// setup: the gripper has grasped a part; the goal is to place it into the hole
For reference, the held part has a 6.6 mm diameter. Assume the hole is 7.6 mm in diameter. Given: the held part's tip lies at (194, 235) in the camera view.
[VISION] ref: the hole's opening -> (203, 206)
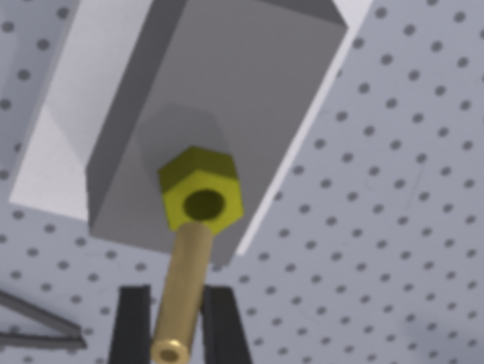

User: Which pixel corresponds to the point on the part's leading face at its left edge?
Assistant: (176, 236)

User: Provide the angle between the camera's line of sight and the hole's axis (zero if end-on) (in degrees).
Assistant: 39 deg

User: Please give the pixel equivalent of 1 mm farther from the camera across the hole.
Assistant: 4.2

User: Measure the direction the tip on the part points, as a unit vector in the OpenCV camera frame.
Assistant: [0.19, -0.48, 0.85]

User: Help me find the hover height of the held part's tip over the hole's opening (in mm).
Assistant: 8 mm

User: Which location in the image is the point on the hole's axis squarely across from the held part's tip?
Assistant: (210, 235)

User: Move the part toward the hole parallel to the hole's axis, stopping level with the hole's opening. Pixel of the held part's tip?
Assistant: (188, 207)

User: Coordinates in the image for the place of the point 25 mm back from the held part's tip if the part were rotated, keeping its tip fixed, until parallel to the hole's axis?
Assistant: (214, 335)

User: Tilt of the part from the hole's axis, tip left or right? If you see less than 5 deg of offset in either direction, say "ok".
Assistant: right
